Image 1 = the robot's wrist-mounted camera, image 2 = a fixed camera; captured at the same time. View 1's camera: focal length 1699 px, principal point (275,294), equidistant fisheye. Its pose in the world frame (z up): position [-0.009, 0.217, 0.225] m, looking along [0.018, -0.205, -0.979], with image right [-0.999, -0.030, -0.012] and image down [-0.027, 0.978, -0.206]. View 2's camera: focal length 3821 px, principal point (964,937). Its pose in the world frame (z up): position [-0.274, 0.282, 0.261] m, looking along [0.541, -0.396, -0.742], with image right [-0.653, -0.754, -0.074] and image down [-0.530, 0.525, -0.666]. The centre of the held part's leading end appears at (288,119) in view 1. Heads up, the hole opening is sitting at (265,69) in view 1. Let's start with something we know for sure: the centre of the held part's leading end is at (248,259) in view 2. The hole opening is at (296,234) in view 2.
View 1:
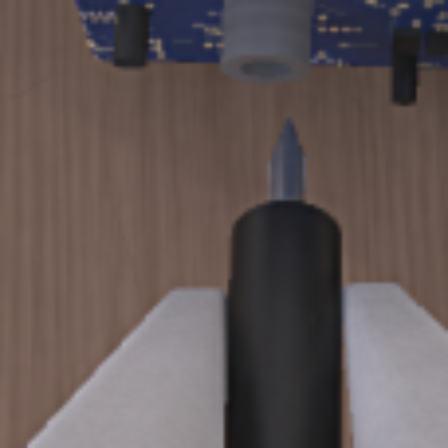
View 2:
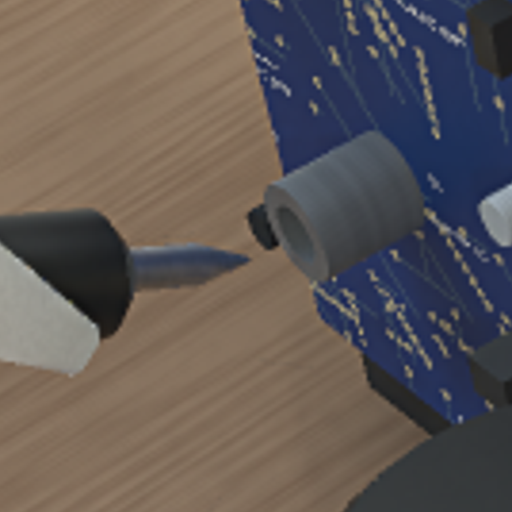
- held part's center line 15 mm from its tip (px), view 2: (109,272)
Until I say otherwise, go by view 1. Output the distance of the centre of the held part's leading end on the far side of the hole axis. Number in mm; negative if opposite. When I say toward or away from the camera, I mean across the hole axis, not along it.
-2.5
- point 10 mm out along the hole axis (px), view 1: (262,153)
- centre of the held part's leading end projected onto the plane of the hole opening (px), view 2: (307,226)
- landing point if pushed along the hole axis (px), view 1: (290,62)
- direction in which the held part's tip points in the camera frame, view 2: [0.71, -0.20, 0.68]
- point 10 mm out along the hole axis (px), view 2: (207,283)
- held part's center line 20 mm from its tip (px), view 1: (286,260)
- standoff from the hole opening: 6.7 mm
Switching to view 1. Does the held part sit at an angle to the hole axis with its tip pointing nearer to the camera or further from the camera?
further
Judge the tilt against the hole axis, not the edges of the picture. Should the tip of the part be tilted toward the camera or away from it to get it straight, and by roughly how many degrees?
Toward the camera, 25°
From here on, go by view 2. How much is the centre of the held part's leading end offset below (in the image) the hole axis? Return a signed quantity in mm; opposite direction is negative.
-0.1
